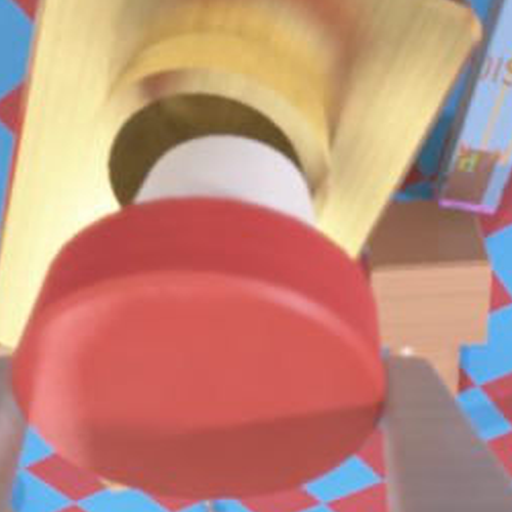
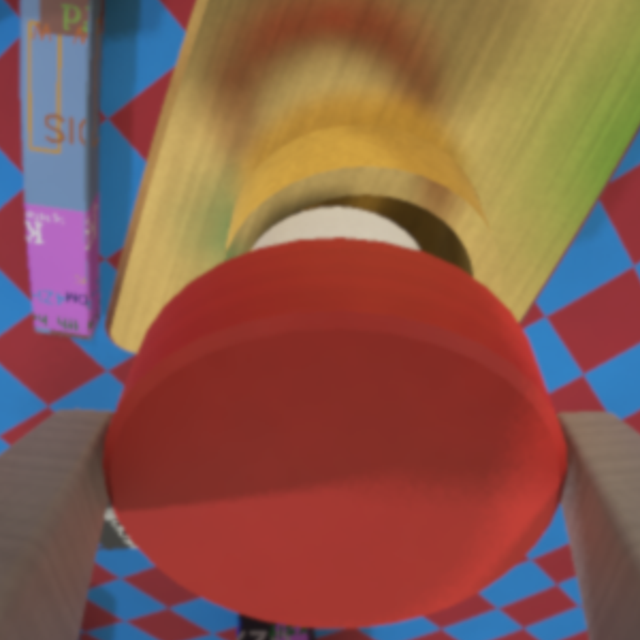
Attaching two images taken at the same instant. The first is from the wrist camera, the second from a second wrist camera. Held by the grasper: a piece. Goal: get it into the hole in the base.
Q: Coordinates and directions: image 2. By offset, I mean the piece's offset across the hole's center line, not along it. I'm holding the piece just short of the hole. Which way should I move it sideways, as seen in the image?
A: Right.
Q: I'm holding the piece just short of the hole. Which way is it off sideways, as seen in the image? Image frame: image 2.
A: Left.
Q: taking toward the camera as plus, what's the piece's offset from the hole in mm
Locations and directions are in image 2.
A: +2.4 mm
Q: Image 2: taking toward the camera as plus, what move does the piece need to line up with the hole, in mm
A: -2.4 mm
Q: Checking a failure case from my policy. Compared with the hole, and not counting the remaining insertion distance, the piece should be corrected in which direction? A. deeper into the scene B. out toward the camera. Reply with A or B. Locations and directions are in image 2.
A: A
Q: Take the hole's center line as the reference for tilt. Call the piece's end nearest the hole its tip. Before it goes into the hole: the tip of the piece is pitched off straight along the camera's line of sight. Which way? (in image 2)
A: Away from the lens
